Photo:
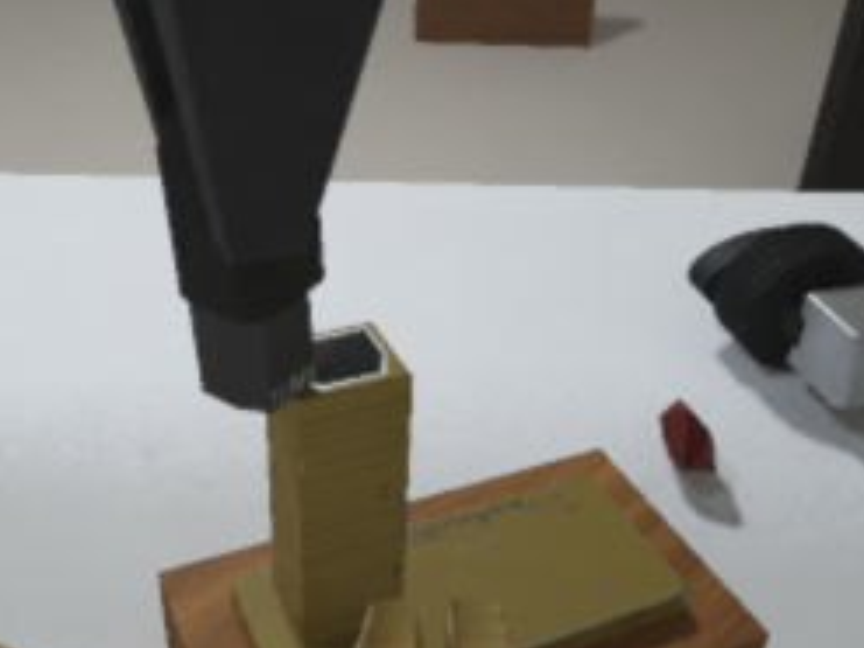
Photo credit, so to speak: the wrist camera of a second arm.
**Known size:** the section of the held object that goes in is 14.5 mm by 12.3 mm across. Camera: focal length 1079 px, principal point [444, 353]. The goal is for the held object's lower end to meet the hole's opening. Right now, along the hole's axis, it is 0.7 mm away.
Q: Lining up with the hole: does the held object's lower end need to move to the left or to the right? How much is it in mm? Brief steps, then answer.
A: Tip at [264, 383], hole at [336, 358]
Gap along the axis ≈ 0.7 mm
Pushed straight in, it lands at [264, 387]
Its miss has a component of 72.5 px to the left
Scale that way ≈ 6.41 px/mm
Offset = 72.5 / 6.41 = 11.3 mm
So: 11.3 mm right

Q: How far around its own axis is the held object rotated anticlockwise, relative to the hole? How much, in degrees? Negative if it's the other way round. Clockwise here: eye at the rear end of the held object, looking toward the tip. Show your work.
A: Across its tip, its midline runs from [232, 408] to [295, 360]
Matched to the hole, that would run from [218, 396] to [309, 371]
So it's rolled about 30° anticlockwise
So: 30

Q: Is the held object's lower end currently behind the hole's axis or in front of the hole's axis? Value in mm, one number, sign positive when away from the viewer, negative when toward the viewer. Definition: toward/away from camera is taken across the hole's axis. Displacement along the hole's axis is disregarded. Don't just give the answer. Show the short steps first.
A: Tip at [264, 383], hole at [336, 358]
Gap along the axis ≈ 0.7 mm
Pushed straight in, it lands at [264, 387]
Its miss has a component of 26.8 px toward the viewer
Scale that way ≈ 3.68 px/mm
Offset = 26.8 / 3.68 = 7.3 mm
So: -7.3
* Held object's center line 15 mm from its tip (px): [255, 301]
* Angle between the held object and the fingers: 5°
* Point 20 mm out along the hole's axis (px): [336, 248]
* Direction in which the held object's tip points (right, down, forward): [0.00, 0.81, 0.59]
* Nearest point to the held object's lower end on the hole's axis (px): [336, 355]
